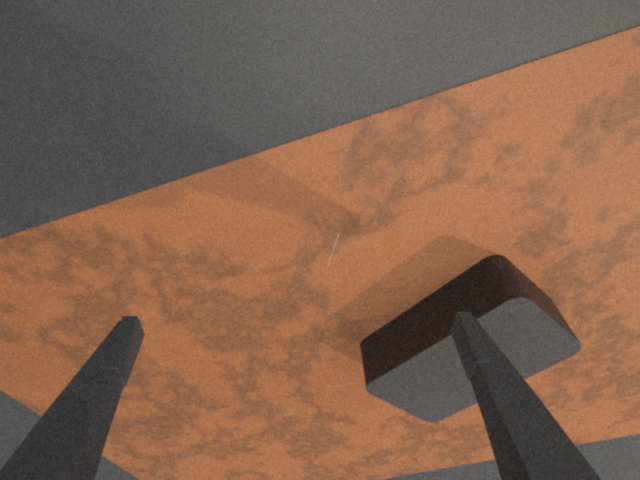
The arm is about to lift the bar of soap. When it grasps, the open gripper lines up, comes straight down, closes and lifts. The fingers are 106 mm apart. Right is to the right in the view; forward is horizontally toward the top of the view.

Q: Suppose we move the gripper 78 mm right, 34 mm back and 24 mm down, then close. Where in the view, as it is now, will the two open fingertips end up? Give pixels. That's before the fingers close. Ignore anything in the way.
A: (359, 326) and (593, 323)

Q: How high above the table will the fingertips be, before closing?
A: 12 mm

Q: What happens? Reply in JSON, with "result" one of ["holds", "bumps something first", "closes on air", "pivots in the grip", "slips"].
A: {"result": "holds"}

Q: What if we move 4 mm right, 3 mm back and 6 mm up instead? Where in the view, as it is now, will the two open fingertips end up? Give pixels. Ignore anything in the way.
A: (152, 343) and (468, 338)
